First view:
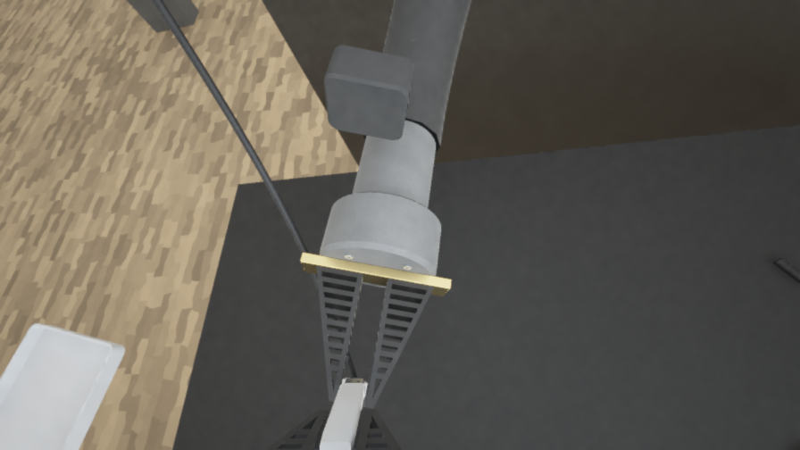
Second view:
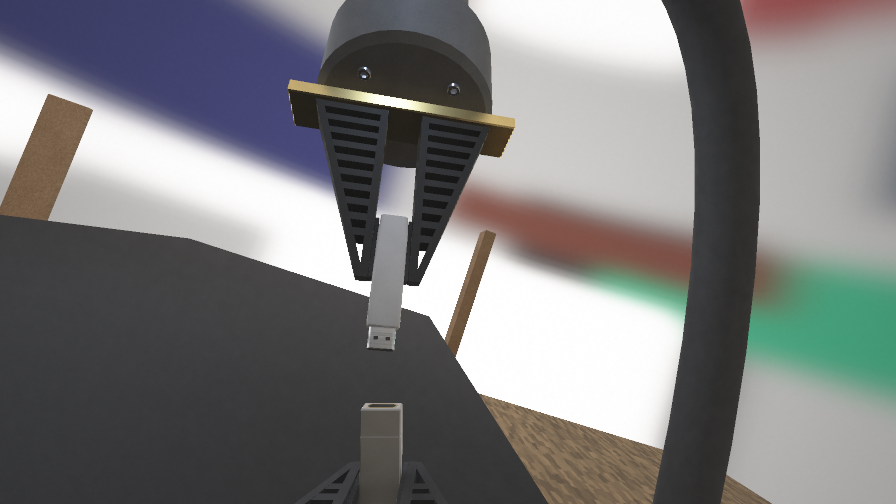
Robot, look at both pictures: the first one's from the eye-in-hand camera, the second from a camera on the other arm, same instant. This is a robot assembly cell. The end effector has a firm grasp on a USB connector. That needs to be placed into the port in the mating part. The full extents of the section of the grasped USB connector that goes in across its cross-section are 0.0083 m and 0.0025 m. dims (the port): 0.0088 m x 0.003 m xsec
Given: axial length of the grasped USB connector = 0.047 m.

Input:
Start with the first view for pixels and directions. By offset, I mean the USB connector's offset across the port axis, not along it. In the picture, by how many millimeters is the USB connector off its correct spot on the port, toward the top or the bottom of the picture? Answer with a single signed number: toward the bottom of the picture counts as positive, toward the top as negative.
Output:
-3 mm
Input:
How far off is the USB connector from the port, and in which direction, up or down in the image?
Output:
3 mm up
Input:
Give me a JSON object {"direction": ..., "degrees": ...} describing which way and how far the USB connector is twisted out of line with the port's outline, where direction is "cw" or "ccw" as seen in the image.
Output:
{"direction": "ccw", "degrees": 11}
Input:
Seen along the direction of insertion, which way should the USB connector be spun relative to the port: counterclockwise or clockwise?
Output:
It should be spun clockwise.
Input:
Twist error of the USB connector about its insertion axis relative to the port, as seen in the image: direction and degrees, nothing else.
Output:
counterclockwise 11°
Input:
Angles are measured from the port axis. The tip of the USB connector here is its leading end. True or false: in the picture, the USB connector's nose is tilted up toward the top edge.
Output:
True
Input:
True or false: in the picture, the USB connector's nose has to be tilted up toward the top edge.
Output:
False
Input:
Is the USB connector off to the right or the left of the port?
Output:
It's off to the right.
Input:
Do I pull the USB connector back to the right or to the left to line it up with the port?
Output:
left
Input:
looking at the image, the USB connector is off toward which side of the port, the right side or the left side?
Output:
the right side
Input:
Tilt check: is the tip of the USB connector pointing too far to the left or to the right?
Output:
right
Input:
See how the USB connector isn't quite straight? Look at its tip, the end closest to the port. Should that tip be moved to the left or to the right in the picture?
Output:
Left
